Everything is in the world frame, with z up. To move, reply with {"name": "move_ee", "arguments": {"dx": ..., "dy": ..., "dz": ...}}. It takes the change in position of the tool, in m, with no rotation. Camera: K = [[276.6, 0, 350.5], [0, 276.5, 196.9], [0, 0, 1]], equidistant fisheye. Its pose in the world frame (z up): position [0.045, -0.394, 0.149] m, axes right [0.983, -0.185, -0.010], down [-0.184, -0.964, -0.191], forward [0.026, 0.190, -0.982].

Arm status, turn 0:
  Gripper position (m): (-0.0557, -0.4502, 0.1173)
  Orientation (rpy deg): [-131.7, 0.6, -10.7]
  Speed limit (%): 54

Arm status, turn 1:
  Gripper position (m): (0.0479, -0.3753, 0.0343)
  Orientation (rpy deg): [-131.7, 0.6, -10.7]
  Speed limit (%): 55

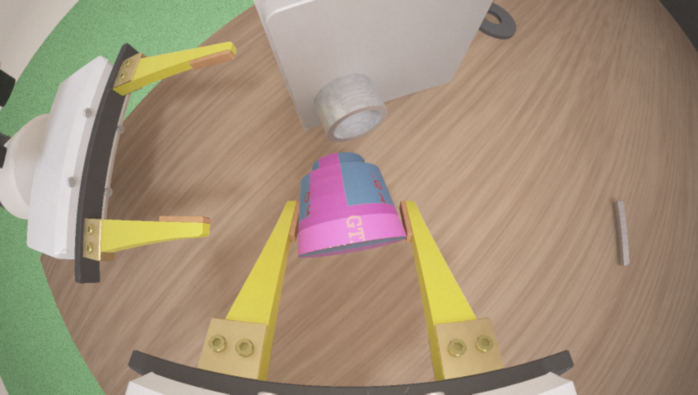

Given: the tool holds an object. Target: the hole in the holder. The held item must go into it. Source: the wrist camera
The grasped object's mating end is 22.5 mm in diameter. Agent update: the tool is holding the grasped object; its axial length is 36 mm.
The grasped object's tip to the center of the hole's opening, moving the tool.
{"name": "move_ee", "arguments": {"dx": 0.0118, "dy": 0.0160, "dz": 0.0002}}
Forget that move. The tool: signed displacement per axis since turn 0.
(0.1036, 0.0749, -0.0830)
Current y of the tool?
-0.3753 m
